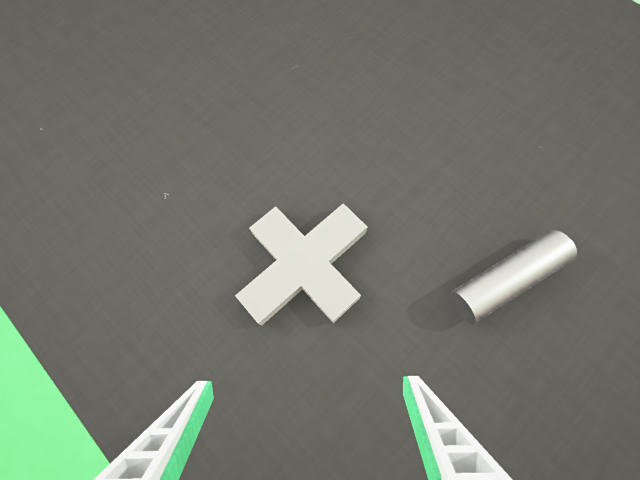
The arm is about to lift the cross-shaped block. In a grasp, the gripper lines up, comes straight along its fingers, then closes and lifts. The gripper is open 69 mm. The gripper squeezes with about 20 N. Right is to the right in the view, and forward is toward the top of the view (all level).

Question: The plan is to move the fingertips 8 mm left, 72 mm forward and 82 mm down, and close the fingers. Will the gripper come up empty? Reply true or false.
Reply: false

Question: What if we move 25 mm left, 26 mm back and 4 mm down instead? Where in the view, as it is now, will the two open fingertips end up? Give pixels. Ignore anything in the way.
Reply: (138, 467) and (333, 463)

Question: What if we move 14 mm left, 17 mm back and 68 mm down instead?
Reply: (223, 418) and (355, 415)
